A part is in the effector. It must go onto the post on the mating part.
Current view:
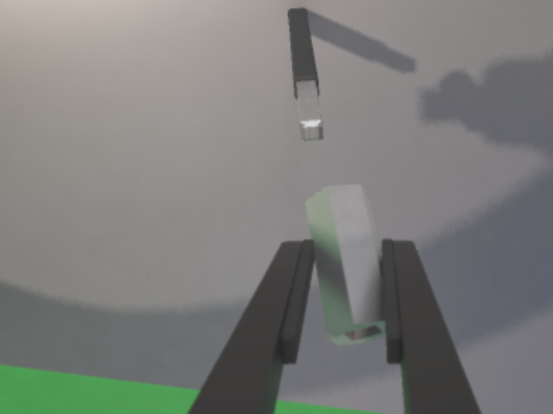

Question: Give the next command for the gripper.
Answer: Swing the part's back end 2° to the left and 28° nearer to the camera, pivoting on its leading end. Twist it 18° clockwise, as seen from its back end. Move the part 3.9 mm to the left. Then guide it straight on.
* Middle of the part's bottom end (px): [337, 199]
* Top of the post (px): [311, 132]
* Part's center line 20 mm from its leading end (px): [353, 281]
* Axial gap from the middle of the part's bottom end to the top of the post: 35.4 mm
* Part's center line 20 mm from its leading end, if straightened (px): [346, 253]
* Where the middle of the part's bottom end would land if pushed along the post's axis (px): [325, 131]
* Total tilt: 29°
